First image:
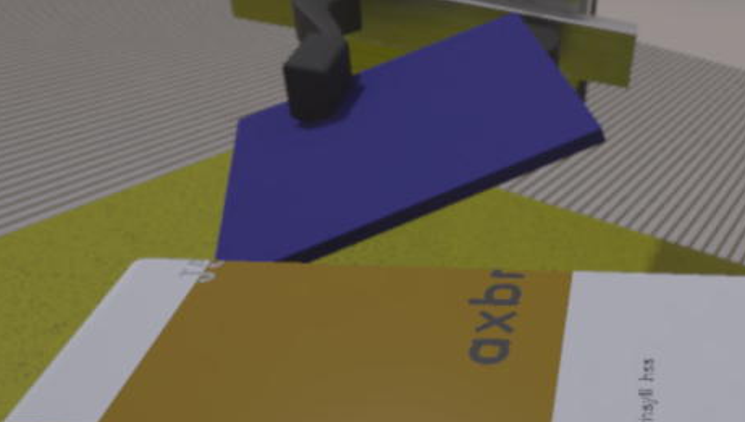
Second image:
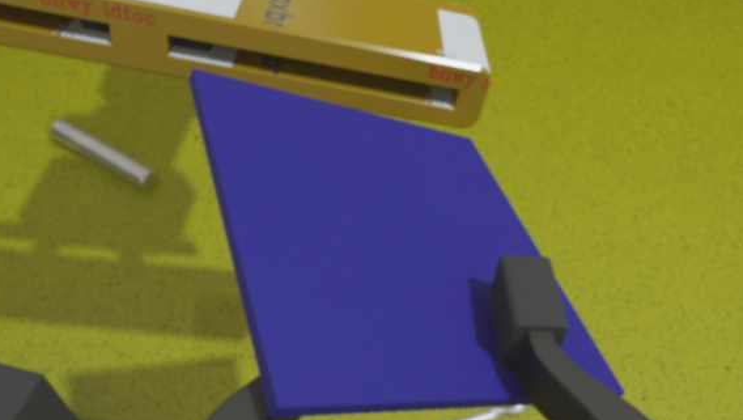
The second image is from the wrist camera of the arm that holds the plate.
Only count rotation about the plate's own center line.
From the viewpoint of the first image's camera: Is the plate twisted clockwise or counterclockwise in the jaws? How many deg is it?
26° counterclockwise
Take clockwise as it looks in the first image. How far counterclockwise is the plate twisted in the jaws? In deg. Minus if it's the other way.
26
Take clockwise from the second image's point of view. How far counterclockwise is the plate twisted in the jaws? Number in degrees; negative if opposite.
-26
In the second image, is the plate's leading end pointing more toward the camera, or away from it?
Away
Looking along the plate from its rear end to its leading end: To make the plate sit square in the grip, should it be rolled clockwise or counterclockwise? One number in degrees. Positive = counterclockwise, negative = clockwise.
26
